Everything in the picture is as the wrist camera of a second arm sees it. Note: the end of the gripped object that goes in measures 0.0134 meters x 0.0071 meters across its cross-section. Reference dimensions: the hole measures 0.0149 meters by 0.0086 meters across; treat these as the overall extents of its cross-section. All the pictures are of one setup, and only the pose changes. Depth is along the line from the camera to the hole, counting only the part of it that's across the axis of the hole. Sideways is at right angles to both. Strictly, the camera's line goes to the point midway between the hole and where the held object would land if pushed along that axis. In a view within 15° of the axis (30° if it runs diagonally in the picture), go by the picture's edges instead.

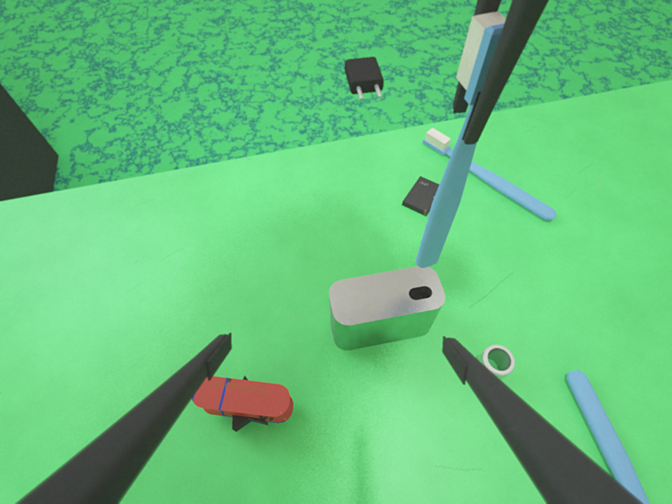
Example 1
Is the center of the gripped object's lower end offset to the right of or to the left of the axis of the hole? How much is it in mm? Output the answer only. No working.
left, 3.1 mm
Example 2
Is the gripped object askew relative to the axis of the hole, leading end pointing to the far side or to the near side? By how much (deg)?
near side, 1 degree
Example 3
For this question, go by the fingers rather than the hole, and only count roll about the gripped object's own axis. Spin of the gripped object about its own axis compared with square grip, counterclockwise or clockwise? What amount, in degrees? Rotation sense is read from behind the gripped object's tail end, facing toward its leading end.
counterclockwise, 13 degrees
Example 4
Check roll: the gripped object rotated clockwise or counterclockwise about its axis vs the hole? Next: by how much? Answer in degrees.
counterclockwise, 7 degrees
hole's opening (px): [420, 293]
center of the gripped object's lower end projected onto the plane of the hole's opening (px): [417, 285]
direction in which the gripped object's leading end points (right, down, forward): [0.01, 0.54, 0.84]
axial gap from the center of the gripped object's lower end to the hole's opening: 27.2 mm

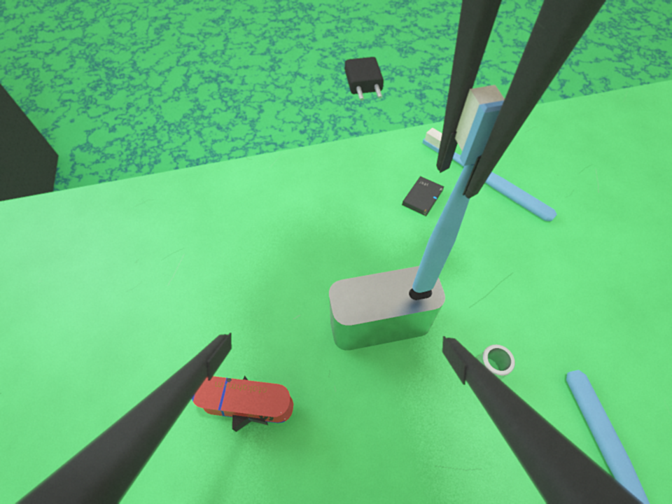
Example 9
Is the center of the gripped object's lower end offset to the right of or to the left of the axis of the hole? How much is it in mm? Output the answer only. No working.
0.0 mm
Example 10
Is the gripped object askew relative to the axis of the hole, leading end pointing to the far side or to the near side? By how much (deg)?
far side, 1 degree
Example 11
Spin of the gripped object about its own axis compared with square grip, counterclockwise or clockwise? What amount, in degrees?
clockwise, 19 degrees
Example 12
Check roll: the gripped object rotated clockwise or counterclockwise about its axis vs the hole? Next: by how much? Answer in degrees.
counterclockwise, 2 degrees
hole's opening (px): [420, 293]
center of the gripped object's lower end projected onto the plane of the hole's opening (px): [419, 295]
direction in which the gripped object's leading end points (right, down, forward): [0.00, 0.51, 0.86]
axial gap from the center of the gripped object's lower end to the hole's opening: 8.9 mm

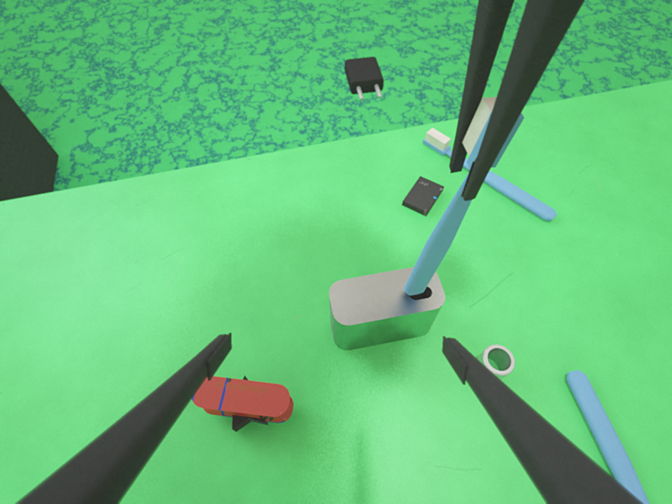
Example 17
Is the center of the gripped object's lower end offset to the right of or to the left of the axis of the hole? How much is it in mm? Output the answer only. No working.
left, 4.7 mm
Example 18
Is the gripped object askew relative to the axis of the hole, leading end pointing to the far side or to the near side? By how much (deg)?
near side, 3 degrees
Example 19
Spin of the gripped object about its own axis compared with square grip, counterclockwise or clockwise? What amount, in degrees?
0 degrees
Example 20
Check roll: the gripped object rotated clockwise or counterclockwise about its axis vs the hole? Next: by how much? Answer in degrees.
0 degrees
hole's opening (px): [420, 293]
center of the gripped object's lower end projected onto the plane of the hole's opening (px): [412, 292]
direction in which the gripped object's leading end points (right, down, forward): [-0.09, 0.54, 0.84]
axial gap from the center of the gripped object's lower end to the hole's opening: 0.5 mm

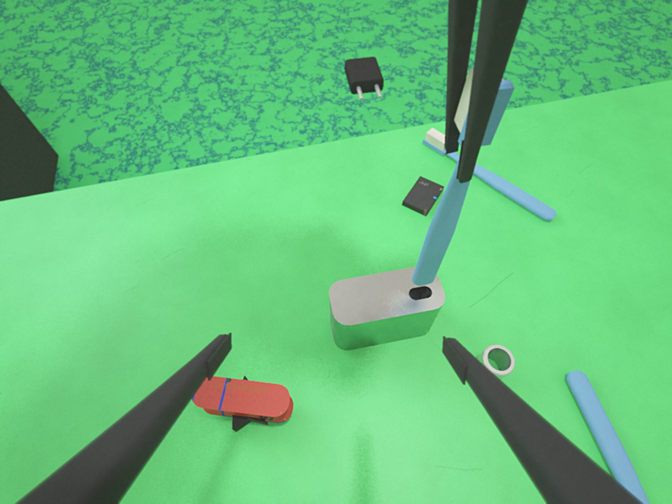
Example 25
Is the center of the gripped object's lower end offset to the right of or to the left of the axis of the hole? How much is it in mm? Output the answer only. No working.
left, 1.6 mm
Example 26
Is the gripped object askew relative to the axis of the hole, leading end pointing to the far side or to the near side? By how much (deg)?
0 degrees
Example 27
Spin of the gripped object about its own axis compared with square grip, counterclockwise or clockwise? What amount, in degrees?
0 degrees
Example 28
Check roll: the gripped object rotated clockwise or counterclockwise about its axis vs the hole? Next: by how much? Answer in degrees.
clockwise, 2 degrees
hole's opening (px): [420, 293]
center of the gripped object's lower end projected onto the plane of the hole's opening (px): [418, 291]
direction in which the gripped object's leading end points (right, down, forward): [0.01, 0.53, 0.85]
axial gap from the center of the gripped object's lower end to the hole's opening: 12.9 mm

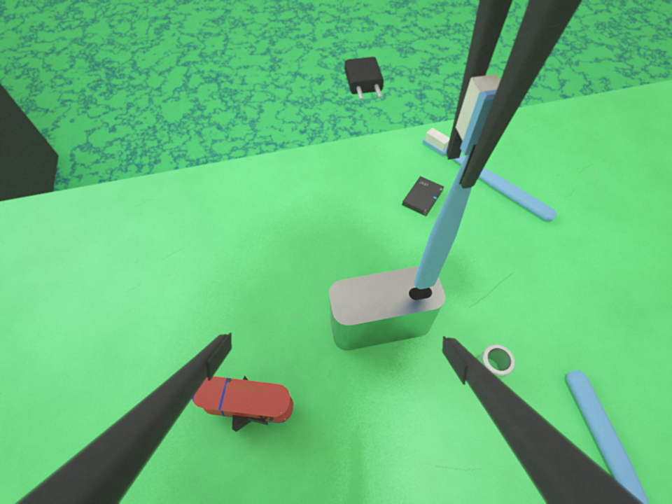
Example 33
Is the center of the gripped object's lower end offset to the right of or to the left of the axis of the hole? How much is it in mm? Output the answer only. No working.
0.0 mm
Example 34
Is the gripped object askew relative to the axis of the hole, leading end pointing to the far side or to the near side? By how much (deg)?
0 degrees
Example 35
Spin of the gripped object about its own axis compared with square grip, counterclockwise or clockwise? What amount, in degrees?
0 degrees
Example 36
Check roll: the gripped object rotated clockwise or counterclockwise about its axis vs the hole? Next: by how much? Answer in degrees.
0 degrees
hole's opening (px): [420, 293]
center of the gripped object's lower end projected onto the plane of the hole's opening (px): [420, 293]
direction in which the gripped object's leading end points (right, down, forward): [0.01, 0.53, 0.85]
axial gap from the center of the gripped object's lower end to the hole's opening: 10.4 mm

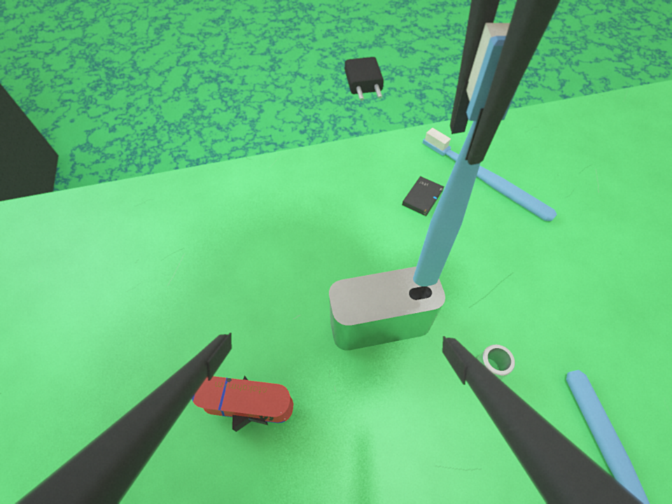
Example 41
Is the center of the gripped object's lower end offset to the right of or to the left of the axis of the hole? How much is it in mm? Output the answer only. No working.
left, 0.2 mm
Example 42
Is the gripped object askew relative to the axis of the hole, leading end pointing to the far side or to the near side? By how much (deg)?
near side, 1 degree
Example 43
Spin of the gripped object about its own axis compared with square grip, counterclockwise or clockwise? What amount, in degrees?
clockwise, 11 degrees
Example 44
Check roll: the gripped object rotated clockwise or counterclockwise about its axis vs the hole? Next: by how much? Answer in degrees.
clockwise, 11 degrees
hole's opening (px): [420, 293]
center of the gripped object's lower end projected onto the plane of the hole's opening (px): [414, 307]
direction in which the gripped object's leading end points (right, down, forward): [0.01, 0.54, 0.84]
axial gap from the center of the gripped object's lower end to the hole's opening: 32.3 mm
